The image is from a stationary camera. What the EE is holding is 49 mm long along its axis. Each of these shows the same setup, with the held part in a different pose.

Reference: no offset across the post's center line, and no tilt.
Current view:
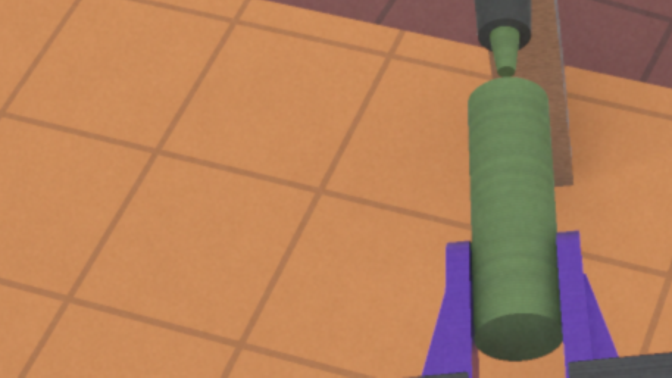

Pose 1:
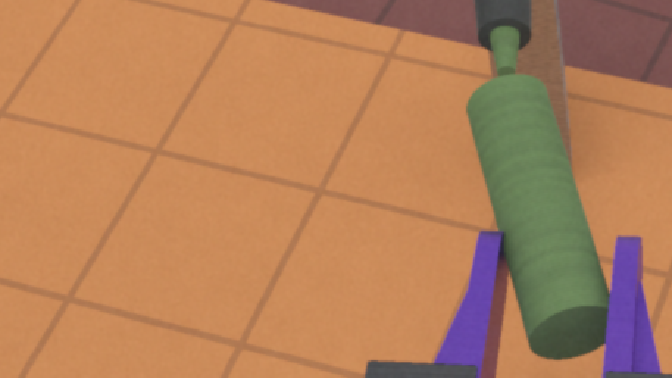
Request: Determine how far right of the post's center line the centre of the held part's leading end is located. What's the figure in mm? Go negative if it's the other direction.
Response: -0.2

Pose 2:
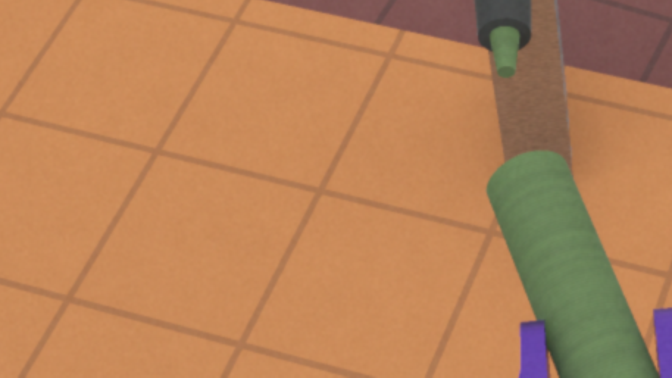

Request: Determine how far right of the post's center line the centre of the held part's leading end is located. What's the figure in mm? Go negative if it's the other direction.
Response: 2.6

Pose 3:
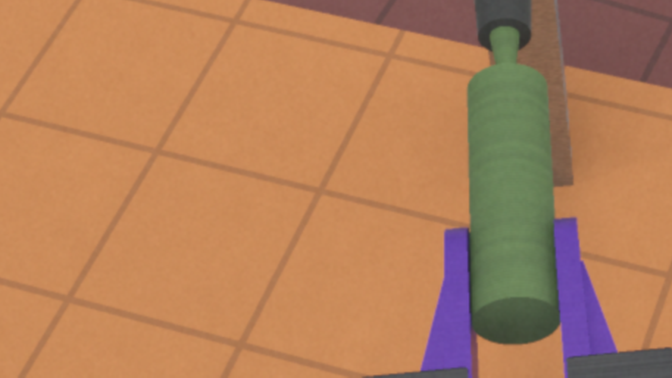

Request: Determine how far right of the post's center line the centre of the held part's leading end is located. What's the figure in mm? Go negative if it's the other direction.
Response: 0.0

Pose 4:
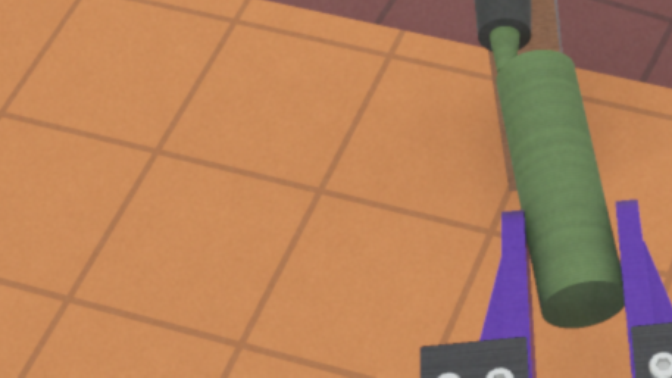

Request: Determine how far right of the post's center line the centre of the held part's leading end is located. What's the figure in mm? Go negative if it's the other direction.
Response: 5.3

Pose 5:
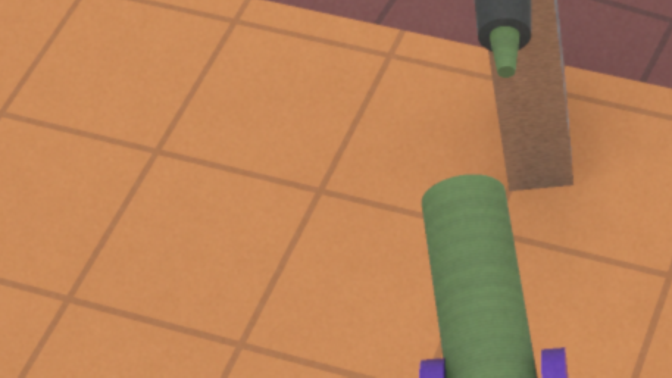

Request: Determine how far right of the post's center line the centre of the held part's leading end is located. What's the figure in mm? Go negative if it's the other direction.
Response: -8.5

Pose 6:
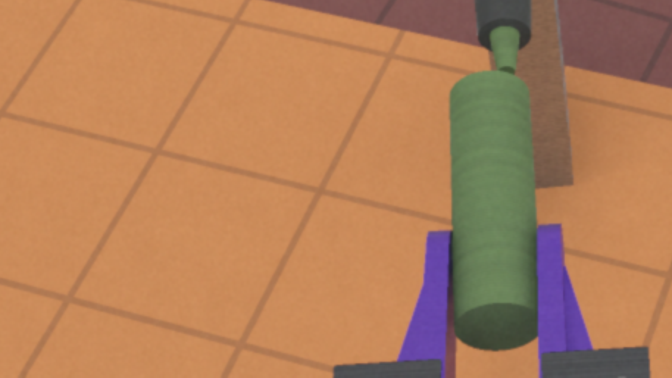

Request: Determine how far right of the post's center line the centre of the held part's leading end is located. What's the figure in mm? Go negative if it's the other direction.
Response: -3.3
